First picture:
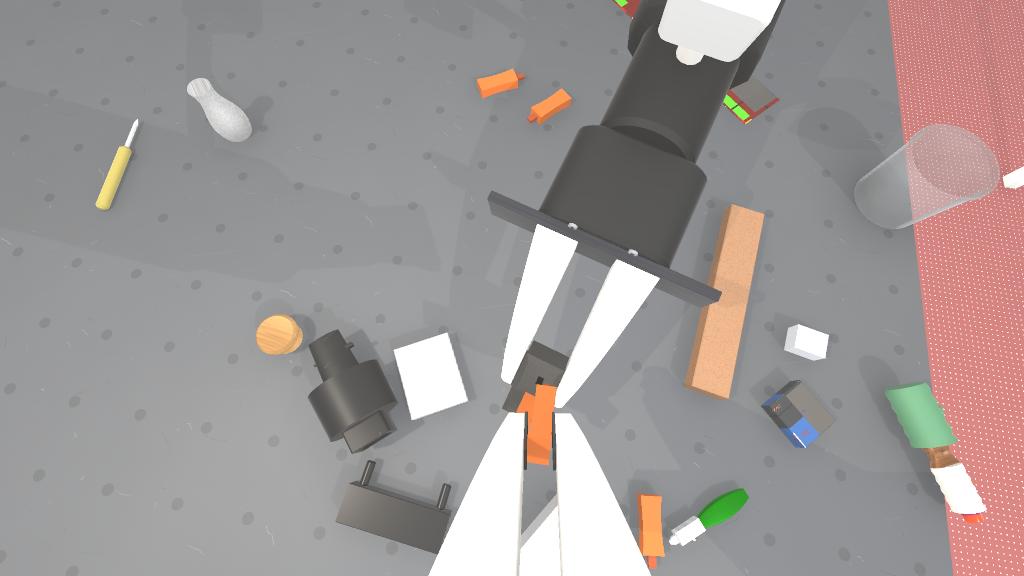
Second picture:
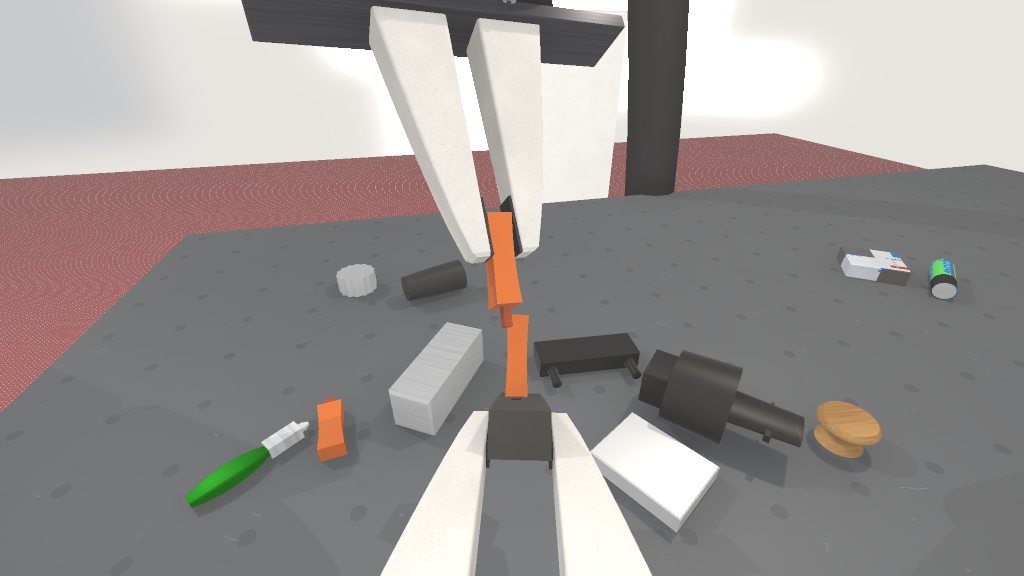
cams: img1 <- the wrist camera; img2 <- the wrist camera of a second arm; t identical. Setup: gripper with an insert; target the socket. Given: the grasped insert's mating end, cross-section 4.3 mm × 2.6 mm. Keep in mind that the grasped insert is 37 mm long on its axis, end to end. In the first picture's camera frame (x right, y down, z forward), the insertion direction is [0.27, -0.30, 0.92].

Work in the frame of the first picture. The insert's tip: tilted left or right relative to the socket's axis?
left
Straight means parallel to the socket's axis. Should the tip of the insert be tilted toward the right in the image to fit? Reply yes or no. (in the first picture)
yes
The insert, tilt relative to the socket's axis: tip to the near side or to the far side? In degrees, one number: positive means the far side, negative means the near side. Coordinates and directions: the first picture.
-2
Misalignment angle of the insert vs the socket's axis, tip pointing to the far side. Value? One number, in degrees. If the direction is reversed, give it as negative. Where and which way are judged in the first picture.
-2
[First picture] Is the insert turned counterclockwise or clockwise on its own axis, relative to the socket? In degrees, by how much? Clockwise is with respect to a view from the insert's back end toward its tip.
Can't tell exactly from this view: probably between 3 degrees clockwise and 28 degrees counterclockwise. I'd look again from closer, or from another side.
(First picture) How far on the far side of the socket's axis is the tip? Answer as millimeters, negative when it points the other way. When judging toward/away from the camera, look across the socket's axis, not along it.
-13.3
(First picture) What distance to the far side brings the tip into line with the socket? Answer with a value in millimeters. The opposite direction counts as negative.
13.3
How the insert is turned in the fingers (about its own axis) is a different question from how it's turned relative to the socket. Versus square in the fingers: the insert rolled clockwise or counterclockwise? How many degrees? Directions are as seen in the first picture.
Hard to tell from this view: probably between 31 degrees clockwise and 1 degree counterclockwise. A closer look or another angle would help.
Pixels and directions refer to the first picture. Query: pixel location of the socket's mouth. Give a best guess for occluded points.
[539, 381]
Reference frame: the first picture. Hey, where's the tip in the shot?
[546, 387]
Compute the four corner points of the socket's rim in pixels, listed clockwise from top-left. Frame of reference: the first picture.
[538, 375], [544, 378], [540, 386], [535, 383]
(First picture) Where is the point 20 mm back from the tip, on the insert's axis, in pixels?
[542, 419]
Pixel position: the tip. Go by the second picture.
[507, 327]
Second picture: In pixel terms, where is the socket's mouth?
[516, 399]
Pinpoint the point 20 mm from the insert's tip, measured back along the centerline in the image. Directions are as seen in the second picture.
[500, 266]
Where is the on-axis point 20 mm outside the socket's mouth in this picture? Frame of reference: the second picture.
[517, 340]
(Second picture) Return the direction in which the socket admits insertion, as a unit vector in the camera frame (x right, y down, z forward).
[-0.02, 0.99, -0.15]
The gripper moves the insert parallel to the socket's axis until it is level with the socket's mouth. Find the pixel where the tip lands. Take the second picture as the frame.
[505, 403]
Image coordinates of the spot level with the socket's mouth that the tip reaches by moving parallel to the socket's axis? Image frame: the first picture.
[556, 362]
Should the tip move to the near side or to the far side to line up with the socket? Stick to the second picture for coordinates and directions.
far side
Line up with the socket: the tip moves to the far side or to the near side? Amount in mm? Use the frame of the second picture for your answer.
far side, 13.5 mm
